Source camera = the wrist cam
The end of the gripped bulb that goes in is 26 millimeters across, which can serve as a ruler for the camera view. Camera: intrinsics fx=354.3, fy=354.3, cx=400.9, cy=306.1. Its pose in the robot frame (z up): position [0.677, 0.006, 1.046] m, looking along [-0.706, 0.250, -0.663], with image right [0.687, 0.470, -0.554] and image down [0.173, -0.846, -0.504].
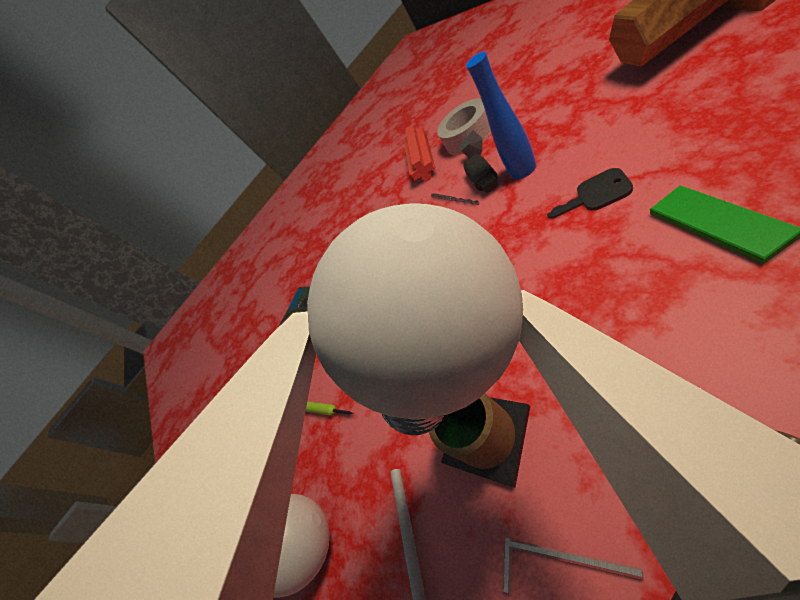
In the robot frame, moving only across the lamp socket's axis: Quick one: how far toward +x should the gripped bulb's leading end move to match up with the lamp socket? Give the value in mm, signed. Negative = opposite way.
-2.1
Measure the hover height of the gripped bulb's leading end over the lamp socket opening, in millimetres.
37.6
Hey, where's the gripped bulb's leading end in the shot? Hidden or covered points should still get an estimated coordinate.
[413, 403]
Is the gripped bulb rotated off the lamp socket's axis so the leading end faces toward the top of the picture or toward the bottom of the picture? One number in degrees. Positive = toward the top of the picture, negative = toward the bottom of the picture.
-21
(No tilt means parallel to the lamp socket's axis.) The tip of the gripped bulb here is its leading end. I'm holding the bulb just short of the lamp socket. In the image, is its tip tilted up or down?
Down
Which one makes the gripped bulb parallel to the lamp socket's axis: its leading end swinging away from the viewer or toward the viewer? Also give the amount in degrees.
25° toward
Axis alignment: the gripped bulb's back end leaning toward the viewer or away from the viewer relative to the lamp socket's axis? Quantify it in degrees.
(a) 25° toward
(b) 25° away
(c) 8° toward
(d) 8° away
a
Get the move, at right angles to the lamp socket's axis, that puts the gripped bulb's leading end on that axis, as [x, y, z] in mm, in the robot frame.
[-2.1, 5.2, 0.0]
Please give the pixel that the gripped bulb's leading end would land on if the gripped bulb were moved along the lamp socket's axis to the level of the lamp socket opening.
[457, 430]
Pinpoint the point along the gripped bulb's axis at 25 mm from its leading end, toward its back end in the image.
[413, 372]
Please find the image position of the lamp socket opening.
[458, 417]
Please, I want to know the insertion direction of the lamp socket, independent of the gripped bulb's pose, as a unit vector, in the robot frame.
[0.00, 0.00, -1.00]
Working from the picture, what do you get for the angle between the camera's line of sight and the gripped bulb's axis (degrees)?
23
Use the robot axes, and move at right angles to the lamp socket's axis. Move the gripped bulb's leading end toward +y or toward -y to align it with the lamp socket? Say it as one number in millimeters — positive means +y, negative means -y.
5.2
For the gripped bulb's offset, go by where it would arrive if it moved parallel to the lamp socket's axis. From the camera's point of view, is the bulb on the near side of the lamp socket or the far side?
The near side.
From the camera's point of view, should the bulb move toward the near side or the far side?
Toward the far side.
